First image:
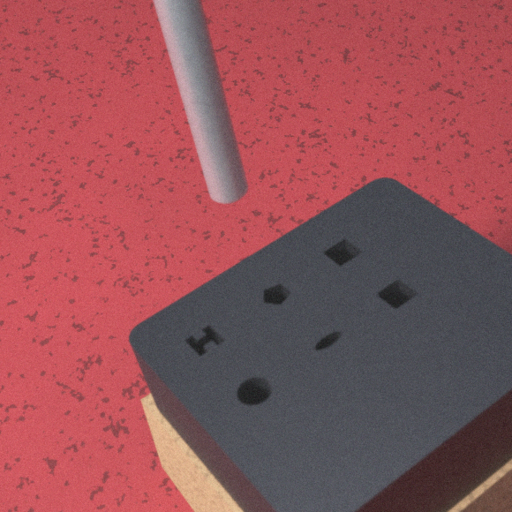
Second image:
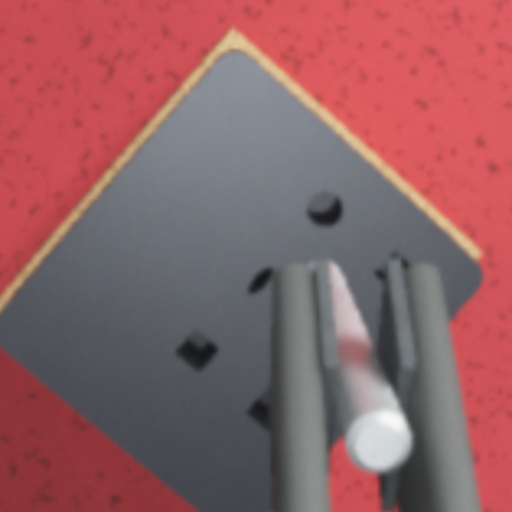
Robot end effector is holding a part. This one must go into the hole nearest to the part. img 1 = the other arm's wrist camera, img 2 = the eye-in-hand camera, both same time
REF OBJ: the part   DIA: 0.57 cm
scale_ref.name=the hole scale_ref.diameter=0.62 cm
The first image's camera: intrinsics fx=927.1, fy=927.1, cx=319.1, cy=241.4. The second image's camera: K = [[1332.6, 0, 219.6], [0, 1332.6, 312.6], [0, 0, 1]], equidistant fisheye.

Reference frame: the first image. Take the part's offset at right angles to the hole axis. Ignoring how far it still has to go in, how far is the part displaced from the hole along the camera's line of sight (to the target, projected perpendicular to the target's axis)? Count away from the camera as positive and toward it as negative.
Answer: +1.6 mm
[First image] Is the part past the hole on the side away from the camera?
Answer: Yes
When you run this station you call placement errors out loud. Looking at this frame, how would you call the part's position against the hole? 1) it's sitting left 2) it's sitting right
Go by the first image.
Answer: 2
